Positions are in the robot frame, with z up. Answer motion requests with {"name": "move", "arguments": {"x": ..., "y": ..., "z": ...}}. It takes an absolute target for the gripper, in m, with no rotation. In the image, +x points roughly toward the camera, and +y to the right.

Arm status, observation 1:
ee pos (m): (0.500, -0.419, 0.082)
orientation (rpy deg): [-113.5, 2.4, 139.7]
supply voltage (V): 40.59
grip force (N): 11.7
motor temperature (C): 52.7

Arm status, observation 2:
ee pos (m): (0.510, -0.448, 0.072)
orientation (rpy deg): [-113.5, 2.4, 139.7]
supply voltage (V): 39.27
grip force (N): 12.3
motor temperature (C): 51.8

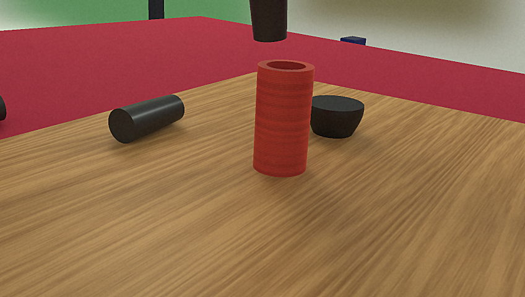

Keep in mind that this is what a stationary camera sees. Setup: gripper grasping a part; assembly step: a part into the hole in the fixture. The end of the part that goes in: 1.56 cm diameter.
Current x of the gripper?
0.510

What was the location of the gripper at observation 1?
(0.500, -0.419, 0.082)
